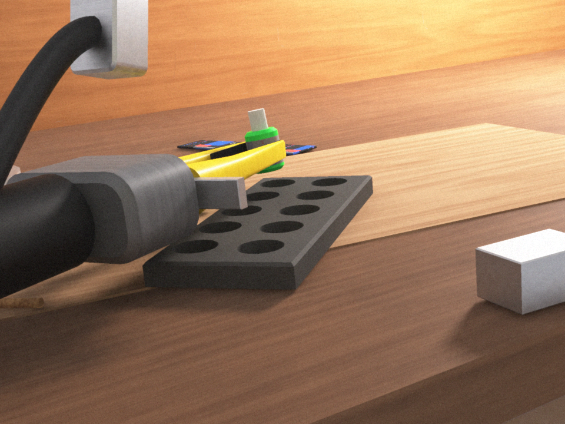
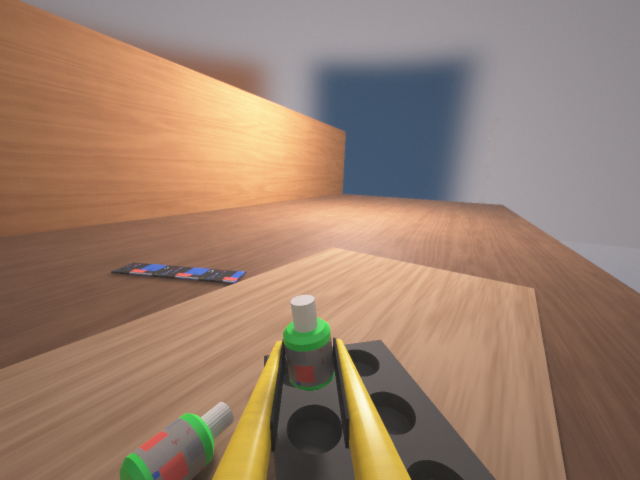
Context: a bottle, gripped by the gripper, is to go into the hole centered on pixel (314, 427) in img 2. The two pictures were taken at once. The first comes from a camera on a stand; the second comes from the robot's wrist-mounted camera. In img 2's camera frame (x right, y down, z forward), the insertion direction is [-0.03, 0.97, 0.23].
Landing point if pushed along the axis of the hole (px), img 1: (270, 190)
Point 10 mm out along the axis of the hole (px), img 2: (315, 406)
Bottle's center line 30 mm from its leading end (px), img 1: (258, 121)
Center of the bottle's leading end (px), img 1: (269, 170)
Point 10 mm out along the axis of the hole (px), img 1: (259, 179)
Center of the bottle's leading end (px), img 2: (312, 377)
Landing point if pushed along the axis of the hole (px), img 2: (311, 400)
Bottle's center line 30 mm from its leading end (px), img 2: (304, 315)
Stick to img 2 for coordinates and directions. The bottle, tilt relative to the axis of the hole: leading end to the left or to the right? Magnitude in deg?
Right, 8°
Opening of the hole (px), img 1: (260, 196)
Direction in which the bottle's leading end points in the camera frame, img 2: [0.11, 0.97, 0.23]
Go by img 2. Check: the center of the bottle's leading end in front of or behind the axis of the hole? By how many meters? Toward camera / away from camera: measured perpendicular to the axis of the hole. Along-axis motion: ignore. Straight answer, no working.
Behind, 0.0134 m
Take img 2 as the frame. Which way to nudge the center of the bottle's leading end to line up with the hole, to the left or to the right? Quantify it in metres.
Right, 0.0016 m
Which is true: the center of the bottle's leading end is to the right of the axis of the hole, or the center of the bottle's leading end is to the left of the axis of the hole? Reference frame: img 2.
Left
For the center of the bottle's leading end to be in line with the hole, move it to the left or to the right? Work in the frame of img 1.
Left
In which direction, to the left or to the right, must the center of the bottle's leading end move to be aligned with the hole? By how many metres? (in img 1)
Left, 0.0064 m
